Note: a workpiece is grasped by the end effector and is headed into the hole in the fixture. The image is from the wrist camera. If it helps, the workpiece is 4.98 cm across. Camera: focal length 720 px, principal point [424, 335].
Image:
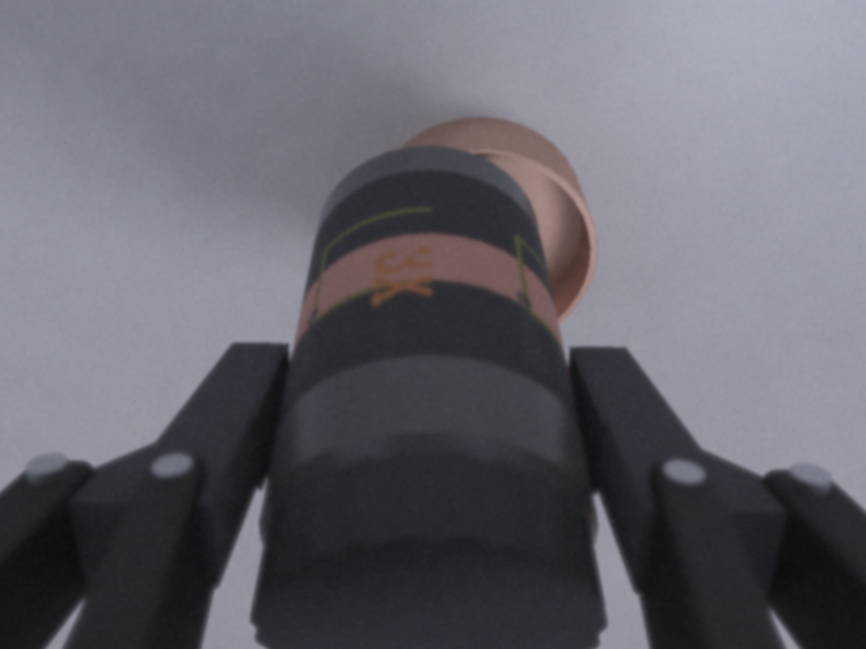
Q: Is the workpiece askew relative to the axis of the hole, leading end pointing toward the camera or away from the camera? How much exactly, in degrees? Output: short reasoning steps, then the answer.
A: Leading end at [427, 242]
50 mm back along its center line: [428, 407]
If it were straight, that would be at [425, 387]
The difference has a component of 21.3 px away from the camera
At about 4.34 px/mm, that's 21.3 / 4.34 = 4.9 mm
Its rear end leans asin(4.9 / 50) = 6° that way, so its leading end points toward the camera
Final answer: 6° toward
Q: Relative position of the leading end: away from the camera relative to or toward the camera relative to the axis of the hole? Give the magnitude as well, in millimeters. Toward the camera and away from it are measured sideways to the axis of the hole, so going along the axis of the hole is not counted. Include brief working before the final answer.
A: Leading end at [427, 242], hole at [479, 262]
Gap along the axis ≈ 11.4 mm
Pushed straight in, it lands at [428, 218]
Its miss has a component of 46.8 px toward the camera
Scale that way ≈ 3.6 px/mm
Offset = 46.8 / 3.6 = 13.0 mm
Final answer: 13.0 mm toward
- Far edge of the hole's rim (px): [480, 349]
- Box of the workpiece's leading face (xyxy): [326, 150, 528, 317]
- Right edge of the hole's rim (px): [590, 257]
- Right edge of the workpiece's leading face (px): [529, 236]
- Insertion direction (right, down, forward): [0.01, -0.60, 0.80]
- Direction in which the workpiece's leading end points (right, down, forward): [0.00, -0.67, 0.74]
